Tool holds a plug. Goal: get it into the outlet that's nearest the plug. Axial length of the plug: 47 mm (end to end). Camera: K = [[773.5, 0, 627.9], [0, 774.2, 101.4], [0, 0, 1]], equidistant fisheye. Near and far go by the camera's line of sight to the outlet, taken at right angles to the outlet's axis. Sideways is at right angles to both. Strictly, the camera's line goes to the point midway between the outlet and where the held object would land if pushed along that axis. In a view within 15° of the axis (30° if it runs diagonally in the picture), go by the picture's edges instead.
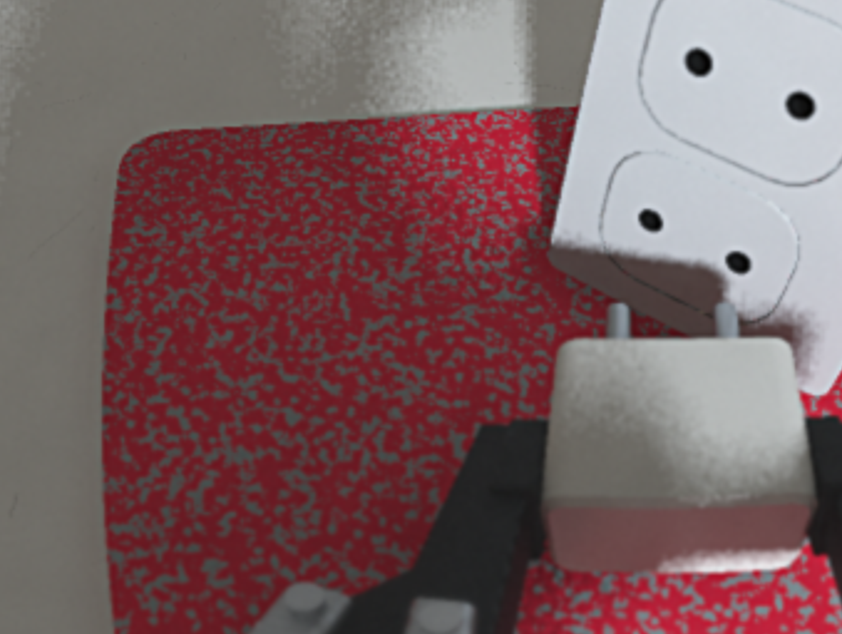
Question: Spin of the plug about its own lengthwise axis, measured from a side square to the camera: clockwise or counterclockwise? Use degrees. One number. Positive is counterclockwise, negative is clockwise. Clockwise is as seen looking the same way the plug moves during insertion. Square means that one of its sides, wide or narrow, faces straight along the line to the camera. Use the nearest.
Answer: -3
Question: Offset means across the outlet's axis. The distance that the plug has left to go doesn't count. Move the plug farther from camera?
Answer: No
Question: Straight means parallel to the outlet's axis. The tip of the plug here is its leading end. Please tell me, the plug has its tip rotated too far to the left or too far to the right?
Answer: Too far to the left.
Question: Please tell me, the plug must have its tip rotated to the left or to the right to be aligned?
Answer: To the right.
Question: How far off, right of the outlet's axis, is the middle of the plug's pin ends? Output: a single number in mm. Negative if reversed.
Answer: 3.7
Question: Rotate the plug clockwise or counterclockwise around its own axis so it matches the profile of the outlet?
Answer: clockwise
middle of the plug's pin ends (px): (671, 309)
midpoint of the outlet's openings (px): (694, 241)
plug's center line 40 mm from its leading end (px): (677, 503)
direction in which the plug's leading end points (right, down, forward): [0.02, -0.51, 0.86]
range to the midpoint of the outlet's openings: 15.0 cm
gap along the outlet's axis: 15.6 mm
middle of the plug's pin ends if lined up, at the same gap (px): (661, 286)
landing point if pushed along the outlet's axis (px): (702, 263)
